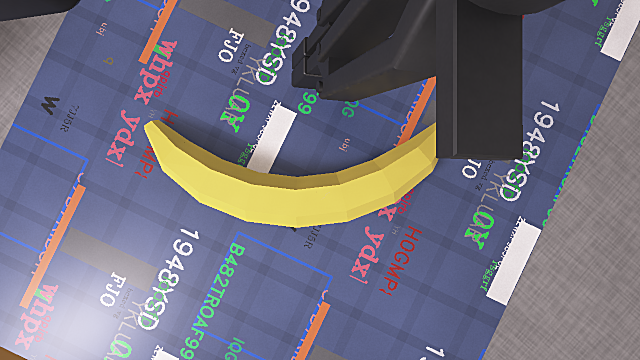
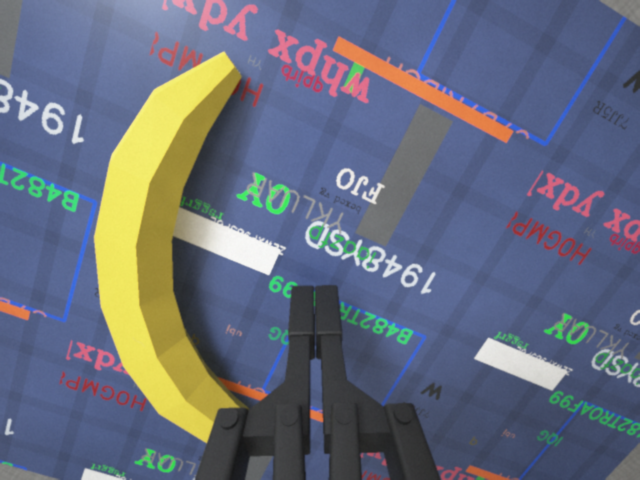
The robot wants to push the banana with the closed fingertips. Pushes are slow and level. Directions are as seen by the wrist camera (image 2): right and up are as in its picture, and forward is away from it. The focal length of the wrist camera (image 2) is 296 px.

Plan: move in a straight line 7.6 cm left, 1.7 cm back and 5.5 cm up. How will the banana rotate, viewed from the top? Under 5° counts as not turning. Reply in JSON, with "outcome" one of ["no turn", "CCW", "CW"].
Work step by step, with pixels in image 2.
The push goes from (314, 298) to (92, 149).
In image 2, it goes mostly left.
The center of mass is at (166, 290).
The push's line passes above the center of mass.
Pushing left, above the center of mass, turns it counterclockwise.
Answer: {"outcome": "CCW"}
